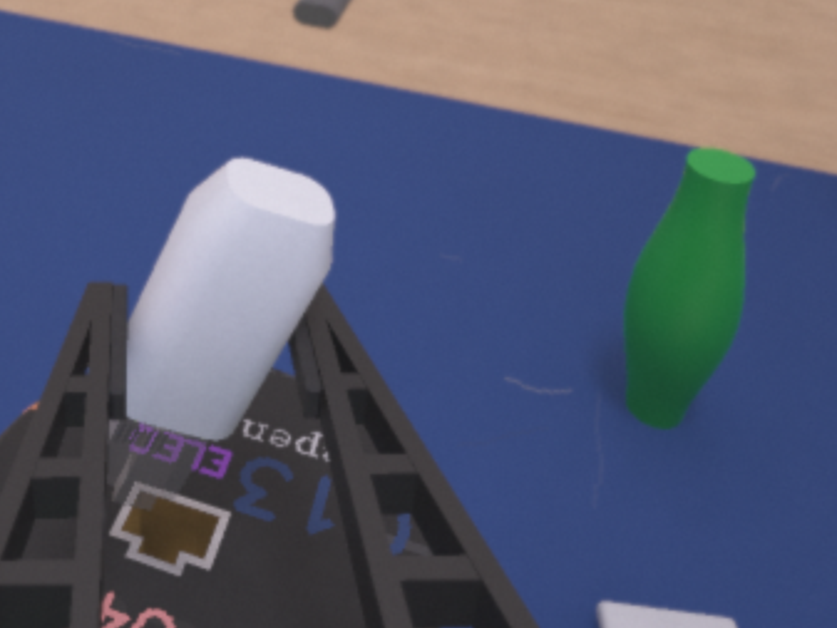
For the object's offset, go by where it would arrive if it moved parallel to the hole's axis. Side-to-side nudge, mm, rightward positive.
5.2 mm

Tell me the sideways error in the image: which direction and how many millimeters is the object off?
Left, 5.2 mm

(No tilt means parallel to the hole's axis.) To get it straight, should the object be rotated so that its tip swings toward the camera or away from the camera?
Toward the camera

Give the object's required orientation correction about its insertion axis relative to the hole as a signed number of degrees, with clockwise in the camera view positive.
22°

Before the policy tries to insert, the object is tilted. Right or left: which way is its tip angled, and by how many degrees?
Left, 20 degrees

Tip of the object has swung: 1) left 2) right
1
